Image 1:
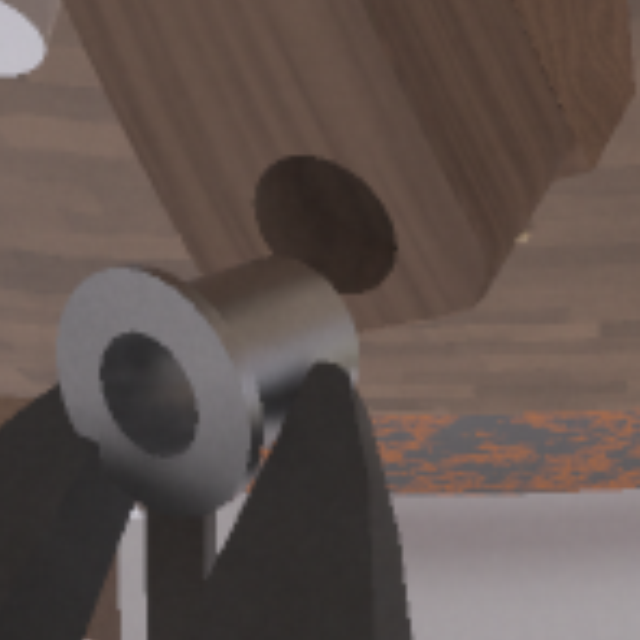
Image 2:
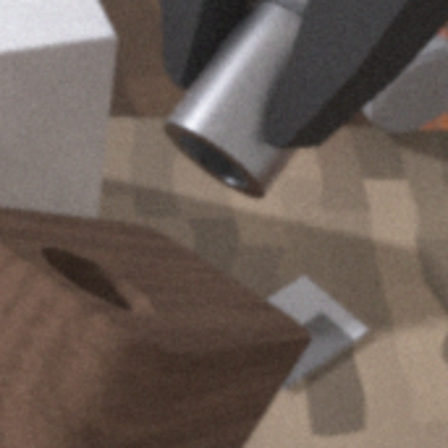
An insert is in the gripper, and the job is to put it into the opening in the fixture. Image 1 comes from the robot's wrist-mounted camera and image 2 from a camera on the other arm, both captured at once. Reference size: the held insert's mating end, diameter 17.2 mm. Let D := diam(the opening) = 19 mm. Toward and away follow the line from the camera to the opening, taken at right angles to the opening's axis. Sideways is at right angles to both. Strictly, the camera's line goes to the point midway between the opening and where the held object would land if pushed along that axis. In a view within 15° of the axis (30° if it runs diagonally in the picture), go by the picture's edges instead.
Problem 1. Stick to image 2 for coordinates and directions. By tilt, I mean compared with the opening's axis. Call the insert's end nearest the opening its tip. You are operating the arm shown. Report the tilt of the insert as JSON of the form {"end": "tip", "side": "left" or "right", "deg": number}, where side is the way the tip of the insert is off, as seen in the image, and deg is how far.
{"end": "tip", "side": "left", "deg": 6.5}
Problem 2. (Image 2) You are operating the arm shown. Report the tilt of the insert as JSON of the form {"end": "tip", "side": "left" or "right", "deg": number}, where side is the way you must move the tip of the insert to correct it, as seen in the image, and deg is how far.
{"end": "tip", "side": "right", "deg": 6.5}
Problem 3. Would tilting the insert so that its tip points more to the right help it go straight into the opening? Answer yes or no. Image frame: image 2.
yes
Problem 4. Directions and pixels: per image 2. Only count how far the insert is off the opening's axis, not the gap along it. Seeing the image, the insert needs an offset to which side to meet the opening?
The left
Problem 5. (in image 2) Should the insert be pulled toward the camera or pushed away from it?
pushed
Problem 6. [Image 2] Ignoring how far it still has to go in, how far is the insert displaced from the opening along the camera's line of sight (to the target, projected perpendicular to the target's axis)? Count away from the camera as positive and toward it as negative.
-3.9 mm
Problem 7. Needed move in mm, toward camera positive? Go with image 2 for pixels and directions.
-3.9 mm
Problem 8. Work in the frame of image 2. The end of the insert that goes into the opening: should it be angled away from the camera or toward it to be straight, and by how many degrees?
Away from the camera, 18.6°
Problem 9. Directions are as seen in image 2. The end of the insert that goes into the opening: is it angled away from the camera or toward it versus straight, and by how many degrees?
Toward the camera, 18.6°
